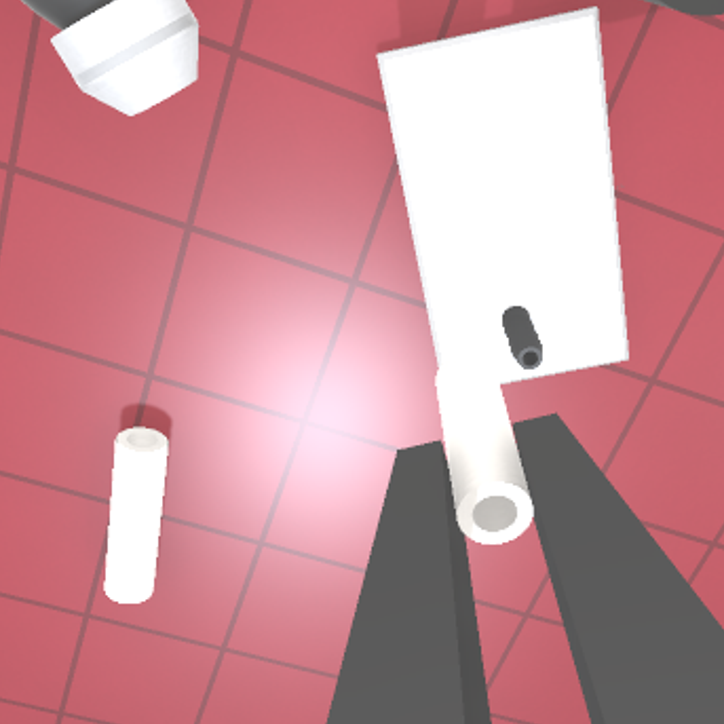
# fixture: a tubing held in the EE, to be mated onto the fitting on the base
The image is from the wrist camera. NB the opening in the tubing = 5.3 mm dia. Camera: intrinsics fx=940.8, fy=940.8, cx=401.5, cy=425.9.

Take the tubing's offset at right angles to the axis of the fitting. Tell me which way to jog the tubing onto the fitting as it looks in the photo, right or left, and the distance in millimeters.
Right, 9.9 millimeters
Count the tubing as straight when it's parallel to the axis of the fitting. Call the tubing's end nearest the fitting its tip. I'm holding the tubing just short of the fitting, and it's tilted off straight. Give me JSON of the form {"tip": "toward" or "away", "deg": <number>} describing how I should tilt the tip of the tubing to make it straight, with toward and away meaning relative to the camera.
{"tip": "away", "deg": 3}
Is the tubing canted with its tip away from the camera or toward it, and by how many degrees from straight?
Tip toward the camera, 3°
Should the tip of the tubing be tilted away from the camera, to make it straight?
Yes
